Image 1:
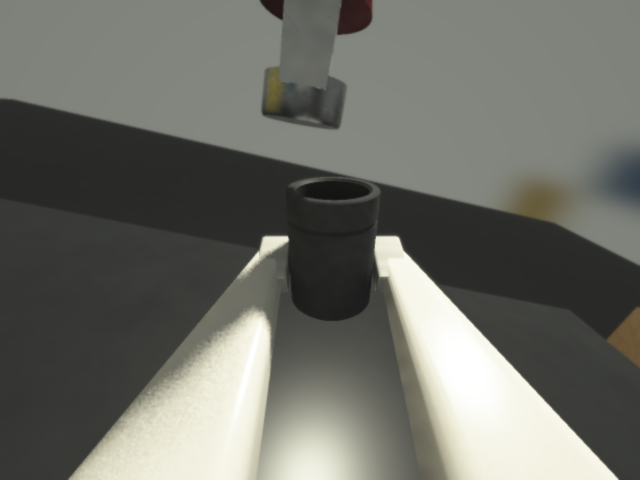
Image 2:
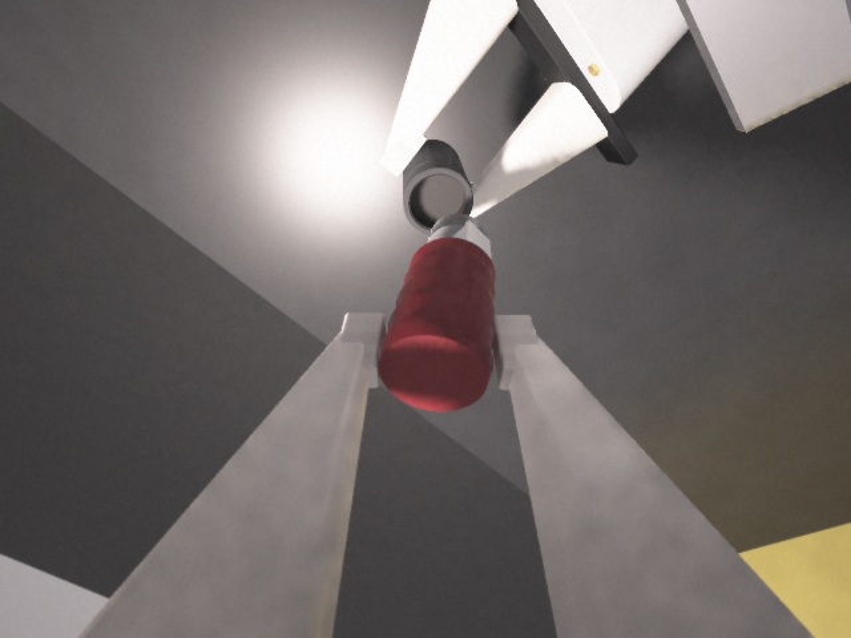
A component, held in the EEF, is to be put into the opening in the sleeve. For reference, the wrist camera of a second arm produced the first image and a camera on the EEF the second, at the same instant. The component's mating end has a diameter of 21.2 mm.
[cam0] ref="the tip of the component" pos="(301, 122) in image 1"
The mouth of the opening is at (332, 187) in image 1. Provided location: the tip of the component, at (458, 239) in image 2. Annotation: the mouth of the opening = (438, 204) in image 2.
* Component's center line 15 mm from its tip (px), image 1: (309, 58)

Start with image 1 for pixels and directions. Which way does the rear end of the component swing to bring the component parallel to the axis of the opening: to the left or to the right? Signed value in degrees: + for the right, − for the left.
-9.4

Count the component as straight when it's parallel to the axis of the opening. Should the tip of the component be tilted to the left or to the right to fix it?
The tip should be tilted to the right.
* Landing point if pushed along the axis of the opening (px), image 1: (302, 187)
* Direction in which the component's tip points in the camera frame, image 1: [-0.16, 0.93, 0.32]
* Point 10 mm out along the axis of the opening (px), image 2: (440, 215)

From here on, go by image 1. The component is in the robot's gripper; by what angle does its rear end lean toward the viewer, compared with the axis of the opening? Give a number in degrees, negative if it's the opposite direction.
-7.6

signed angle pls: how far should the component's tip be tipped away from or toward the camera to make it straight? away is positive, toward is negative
+7.6°
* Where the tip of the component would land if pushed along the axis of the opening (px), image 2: (453, 218)

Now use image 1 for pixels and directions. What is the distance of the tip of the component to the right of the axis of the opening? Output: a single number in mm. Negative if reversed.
-9

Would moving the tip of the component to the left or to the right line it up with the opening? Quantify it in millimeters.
Right, 9 mm

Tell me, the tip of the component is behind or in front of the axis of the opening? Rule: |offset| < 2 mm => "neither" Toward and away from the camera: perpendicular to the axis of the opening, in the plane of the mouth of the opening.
neither

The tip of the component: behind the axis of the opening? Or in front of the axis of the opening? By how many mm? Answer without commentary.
Behind, 1 mm
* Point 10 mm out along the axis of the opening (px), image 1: (333, 152)
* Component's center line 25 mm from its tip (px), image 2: (451, 276)

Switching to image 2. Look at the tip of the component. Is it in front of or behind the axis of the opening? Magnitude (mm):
Behind, 8 mm

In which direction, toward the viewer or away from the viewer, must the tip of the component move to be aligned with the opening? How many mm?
Toward, 8 mm
